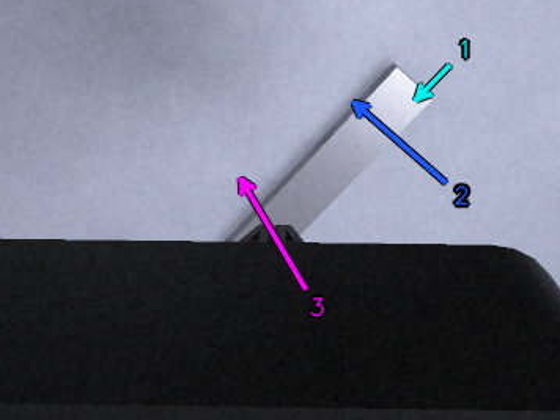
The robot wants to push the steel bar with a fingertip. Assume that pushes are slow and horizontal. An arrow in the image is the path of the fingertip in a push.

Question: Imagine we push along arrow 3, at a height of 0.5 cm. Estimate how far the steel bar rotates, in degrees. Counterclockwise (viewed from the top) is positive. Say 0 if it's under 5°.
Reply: -33
